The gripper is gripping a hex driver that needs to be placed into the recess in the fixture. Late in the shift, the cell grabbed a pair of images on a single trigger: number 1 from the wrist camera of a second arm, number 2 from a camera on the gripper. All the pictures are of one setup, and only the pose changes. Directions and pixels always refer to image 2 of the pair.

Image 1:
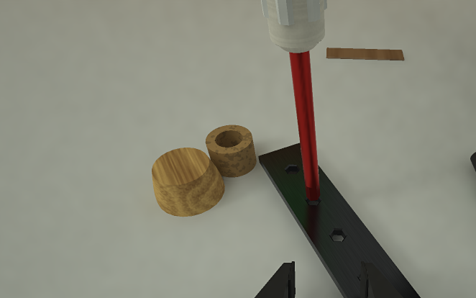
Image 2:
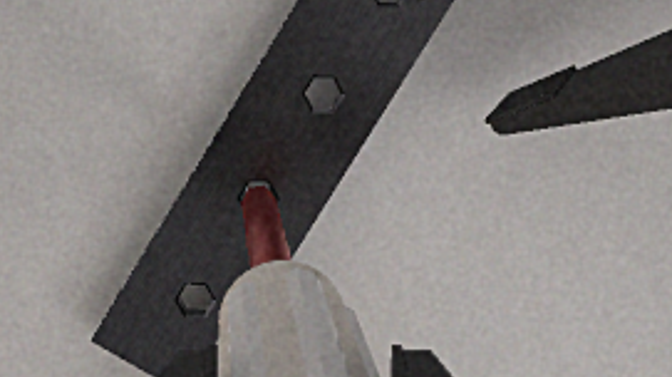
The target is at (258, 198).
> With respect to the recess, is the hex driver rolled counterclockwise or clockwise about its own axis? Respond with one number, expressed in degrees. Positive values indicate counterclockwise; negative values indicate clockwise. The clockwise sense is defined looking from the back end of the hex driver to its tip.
9
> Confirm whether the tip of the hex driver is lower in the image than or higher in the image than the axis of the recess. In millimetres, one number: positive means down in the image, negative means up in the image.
-0.1
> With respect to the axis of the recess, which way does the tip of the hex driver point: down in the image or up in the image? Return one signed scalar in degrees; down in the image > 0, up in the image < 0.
-2
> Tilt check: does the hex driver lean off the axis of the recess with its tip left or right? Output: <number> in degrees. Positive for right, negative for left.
-3
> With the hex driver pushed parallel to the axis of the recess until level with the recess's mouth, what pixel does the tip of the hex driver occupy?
(258, 198)
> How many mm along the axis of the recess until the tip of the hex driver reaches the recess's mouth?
2.2 mm

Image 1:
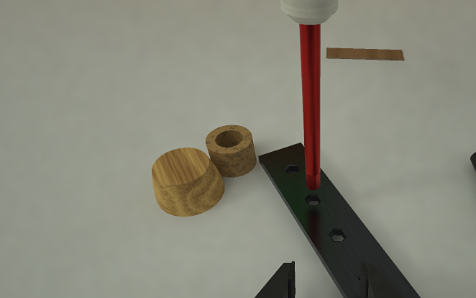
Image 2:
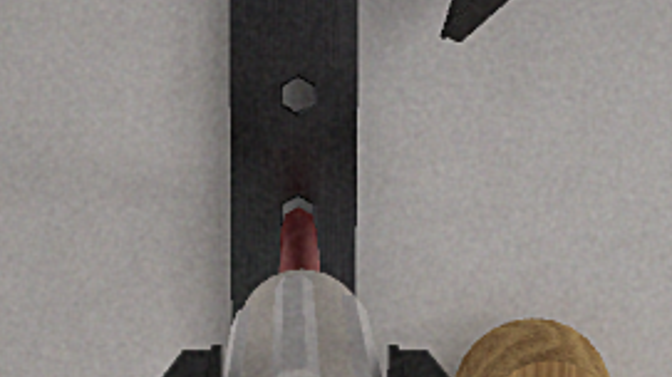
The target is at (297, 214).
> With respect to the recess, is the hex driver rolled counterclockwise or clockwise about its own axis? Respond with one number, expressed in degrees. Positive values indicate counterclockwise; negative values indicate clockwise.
0
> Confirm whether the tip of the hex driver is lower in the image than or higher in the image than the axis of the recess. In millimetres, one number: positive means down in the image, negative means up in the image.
0.0
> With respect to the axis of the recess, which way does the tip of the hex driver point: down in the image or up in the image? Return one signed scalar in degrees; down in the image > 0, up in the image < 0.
0
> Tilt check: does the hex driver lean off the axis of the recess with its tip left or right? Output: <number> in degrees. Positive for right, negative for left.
0
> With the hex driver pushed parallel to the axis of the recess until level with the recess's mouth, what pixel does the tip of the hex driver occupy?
(297, 214)
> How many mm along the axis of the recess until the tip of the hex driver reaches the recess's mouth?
9.5 mm

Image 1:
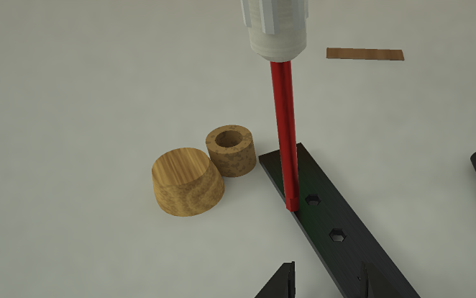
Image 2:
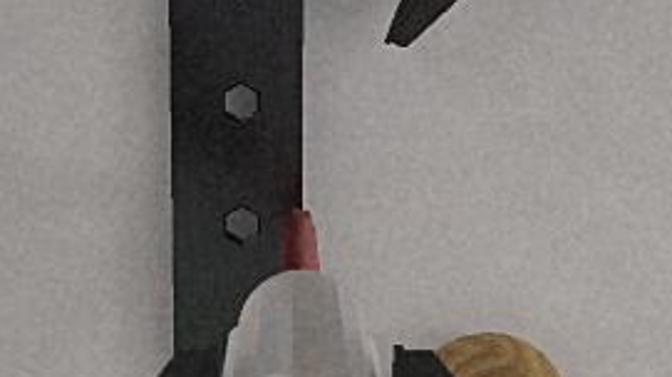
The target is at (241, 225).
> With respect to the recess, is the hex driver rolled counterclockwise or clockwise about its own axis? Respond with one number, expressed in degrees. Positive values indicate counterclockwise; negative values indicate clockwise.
18
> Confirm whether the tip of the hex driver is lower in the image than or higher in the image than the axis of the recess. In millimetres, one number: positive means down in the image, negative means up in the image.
-0.6
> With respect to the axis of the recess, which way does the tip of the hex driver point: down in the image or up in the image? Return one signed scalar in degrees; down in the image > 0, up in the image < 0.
0
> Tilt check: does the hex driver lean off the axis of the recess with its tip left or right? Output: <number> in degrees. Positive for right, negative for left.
0
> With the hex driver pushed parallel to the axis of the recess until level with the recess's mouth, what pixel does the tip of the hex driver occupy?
(298, 222)
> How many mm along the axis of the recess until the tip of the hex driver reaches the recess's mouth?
0.8 mm

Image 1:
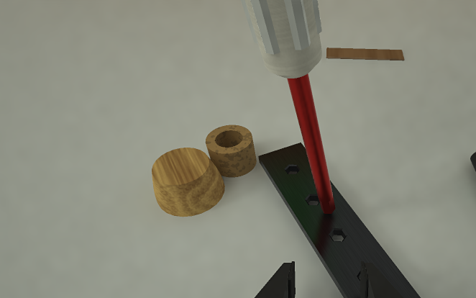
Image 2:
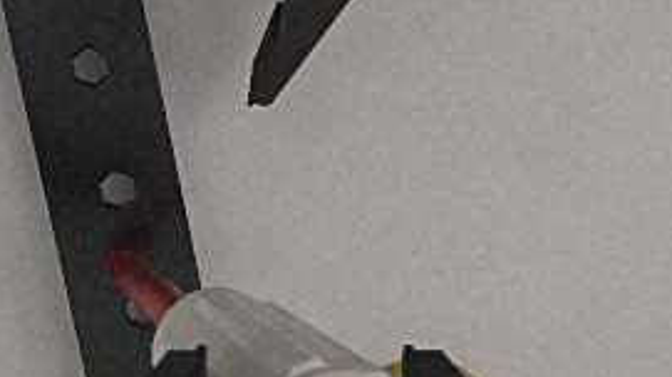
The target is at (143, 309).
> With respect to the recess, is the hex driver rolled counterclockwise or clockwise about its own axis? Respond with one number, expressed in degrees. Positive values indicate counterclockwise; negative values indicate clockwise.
-3
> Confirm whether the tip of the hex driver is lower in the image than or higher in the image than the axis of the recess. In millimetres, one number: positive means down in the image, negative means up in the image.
-9.9
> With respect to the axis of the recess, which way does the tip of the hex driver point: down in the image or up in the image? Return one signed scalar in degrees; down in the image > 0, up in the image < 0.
2
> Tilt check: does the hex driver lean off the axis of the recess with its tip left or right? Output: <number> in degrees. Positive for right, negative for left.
-10
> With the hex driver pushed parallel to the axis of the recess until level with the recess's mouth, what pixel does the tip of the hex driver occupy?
(118, 261)
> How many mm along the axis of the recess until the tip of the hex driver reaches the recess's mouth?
2.1 mm

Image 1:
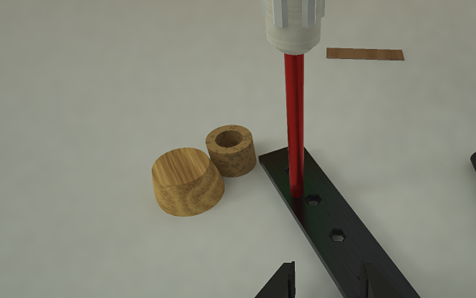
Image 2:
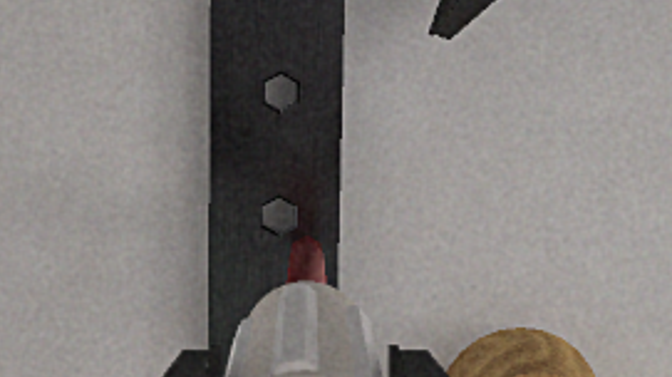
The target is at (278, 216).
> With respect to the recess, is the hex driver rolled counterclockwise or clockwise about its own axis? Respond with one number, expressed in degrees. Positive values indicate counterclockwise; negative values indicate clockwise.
1
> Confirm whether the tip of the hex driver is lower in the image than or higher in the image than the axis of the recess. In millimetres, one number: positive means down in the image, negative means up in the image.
7.2
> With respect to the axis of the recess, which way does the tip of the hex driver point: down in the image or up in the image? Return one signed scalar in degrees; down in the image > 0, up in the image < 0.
3
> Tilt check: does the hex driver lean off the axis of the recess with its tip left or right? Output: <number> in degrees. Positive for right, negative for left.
1
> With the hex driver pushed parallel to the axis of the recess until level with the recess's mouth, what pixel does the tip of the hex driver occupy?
(306, 251)
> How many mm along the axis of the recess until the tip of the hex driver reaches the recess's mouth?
0.3 mm

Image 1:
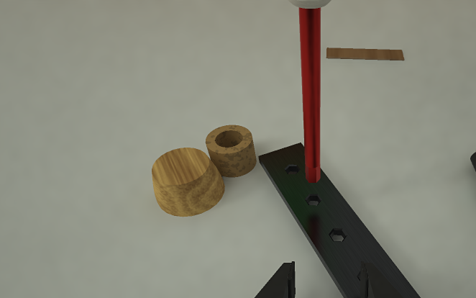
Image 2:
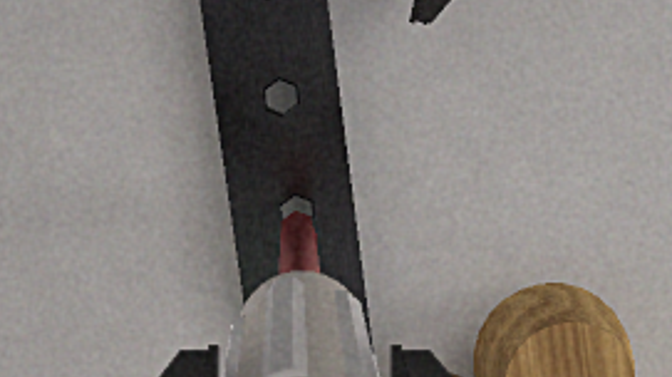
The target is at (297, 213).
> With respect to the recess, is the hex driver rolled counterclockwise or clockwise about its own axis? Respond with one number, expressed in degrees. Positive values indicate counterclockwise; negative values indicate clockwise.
0
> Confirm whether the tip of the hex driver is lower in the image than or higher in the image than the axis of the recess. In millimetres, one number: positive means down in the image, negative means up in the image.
0.1
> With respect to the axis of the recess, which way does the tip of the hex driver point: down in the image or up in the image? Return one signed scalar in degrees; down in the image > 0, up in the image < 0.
0
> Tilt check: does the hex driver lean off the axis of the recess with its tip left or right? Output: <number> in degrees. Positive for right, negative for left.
0
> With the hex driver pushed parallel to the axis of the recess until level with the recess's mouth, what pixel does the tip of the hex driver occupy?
(297, 213)
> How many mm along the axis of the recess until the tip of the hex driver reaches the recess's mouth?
14.2 mm
